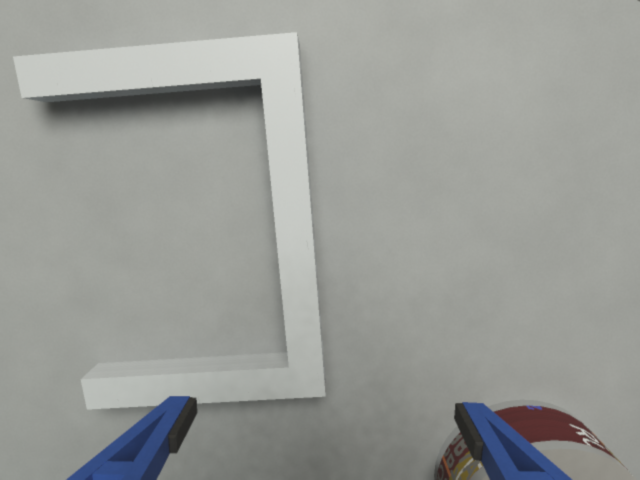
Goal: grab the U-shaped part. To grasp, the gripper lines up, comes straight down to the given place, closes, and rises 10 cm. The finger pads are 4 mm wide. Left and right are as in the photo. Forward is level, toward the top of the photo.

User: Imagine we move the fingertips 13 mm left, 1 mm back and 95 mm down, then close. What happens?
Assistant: It's held firmly, and lifts cleanly.

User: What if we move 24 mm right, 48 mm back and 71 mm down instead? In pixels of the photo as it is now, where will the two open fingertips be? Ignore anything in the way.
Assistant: [311, 408] and [455, 411]

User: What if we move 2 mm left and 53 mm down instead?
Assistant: [236, 318] and [405, 321]

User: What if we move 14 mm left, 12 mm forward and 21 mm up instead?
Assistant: [88, 412] and [416, 419]

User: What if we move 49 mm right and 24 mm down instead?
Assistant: [385, 359] and [596, 363]

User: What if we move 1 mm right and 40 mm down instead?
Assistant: [236, 334] and [421, 337]

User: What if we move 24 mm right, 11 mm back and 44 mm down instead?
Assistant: [305, 359] and [484, 362]
